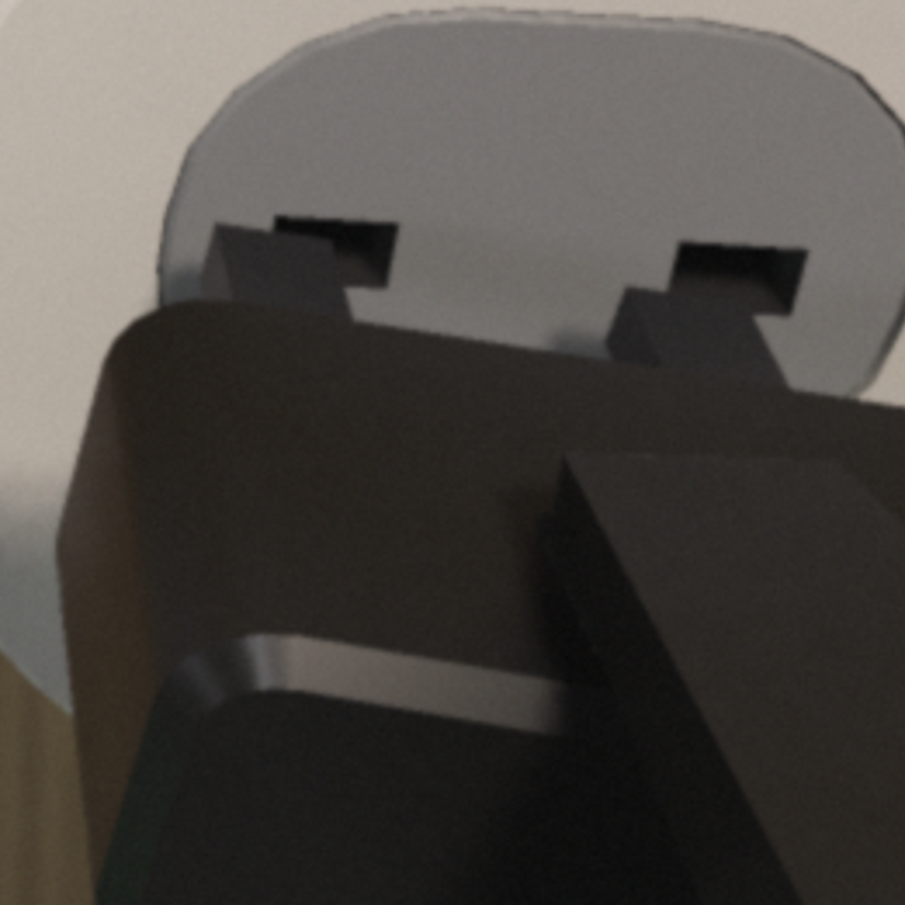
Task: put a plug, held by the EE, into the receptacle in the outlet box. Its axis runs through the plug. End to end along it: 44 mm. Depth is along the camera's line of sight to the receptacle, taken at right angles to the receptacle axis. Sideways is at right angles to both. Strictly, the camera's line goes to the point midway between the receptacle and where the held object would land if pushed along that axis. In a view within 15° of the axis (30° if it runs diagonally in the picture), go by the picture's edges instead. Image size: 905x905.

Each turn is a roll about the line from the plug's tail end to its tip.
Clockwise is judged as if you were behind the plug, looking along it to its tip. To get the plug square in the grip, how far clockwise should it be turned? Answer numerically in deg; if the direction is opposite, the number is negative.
-8

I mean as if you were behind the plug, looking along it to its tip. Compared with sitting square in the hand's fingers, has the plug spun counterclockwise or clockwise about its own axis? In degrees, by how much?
8 degrees clockwise

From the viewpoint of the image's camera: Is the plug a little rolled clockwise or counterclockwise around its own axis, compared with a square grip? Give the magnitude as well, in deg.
8 degrees clockwise

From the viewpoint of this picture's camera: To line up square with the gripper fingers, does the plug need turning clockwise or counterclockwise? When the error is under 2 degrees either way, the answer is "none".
counterclockwise
